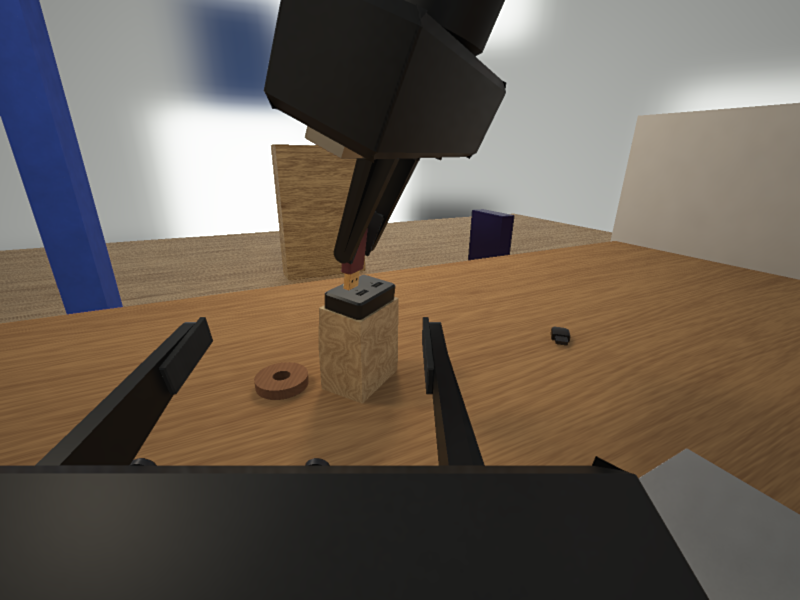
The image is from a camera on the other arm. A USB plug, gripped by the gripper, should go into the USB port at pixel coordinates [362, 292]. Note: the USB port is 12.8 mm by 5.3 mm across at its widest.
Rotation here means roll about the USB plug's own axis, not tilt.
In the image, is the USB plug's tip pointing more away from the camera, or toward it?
Away

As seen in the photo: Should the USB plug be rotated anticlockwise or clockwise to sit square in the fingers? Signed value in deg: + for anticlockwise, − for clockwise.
0
